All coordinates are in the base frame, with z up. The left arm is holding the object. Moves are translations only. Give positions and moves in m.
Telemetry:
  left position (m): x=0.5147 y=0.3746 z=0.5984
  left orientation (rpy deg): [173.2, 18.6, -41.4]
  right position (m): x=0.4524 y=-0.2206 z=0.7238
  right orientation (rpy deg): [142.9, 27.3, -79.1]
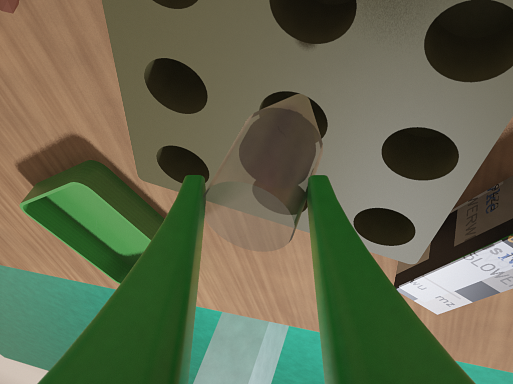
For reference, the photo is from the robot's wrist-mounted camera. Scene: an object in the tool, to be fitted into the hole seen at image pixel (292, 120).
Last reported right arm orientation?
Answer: [142.9, 27.3, -79.1]
